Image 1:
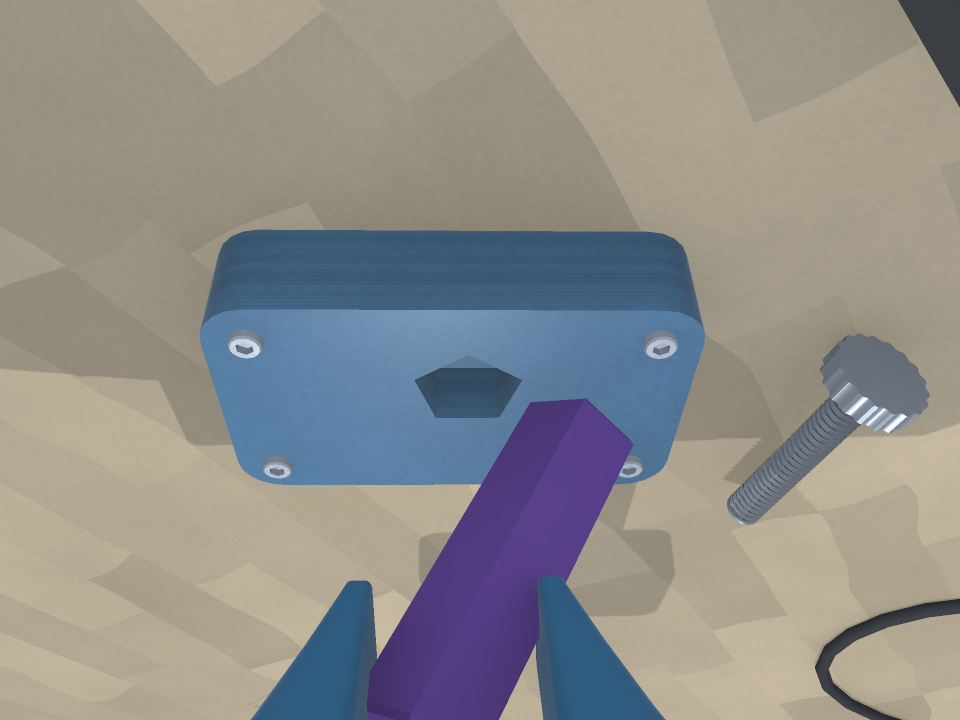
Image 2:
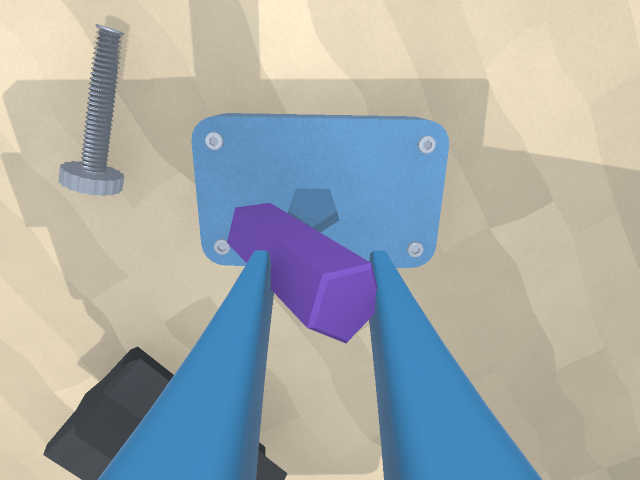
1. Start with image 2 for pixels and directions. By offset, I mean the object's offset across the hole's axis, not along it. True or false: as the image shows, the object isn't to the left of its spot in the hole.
False
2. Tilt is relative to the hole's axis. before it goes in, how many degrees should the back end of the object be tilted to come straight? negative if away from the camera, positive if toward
-9°
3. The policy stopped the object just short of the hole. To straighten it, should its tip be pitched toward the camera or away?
Its tip should be pitched toward the camera.
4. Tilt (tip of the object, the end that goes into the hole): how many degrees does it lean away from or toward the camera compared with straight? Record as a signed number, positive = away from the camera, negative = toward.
9°
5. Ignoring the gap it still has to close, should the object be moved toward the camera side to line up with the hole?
Yes
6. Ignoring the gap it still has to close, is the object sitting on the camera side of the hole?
No
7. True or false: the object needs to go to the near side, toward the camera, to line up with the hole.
True
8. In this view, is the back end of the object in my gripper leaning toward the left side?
No
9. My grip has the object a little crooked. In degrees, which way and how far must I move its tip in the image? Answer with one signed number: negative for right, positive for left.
-27°
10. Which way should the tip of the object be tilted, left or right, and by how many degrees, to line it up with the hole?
Right, 27 degrees
